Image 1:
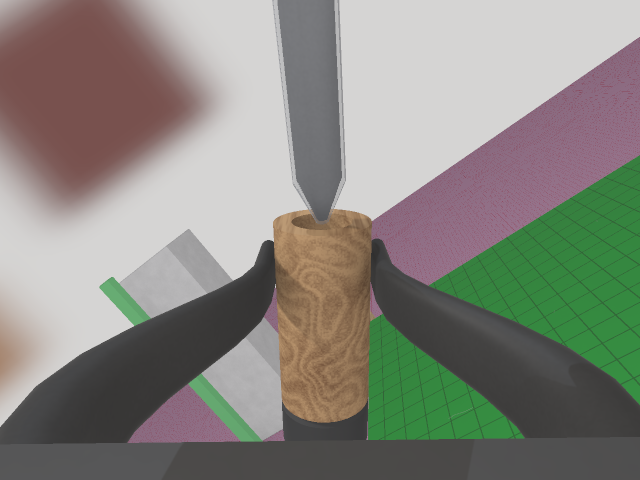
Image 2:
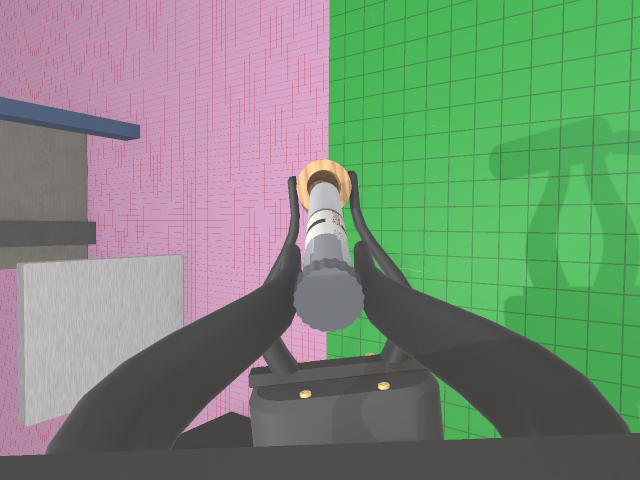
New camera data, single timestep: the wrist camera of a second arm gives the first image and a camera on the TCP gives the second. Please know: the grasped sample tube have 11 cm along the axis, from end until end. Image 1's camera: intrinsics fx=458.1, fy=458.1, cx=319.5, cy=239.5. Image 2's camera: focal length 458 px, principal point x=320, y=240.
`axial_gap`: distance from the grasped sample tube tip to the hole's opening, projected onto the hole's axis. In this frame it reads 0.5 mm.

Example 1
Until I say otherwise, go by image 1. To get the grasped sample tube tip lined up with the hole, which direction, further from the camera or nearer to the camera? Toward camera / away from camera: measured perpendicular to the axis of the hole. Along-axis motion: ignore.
Further
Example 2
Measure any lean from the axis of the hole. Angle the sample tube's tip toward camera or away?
toward
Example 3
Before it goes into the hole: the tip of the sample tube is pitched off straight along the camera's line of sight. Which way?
Away from the lens
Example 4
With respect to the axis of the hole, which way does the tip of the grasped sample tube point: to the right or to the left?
Right
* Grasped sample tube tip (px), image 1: x=322, y=220
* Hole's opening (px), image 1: x=322, y=220
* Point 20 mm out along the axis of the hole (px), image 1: x=321, y=138
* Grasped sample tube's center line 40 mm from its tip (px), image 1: x=309, y=46
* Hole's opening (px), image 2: x=324, y=187
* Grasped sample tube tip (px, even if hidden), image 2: x=324, y=191
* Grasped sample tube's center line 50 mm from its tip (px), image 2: x=325, y=222
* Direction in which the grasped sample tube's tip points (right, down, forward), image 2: [0.00, -0.31, 0.95]
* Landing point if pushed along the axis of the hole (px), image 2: x=324, y=191
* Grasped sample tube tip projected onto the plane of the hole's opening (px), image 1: x=322, y=223
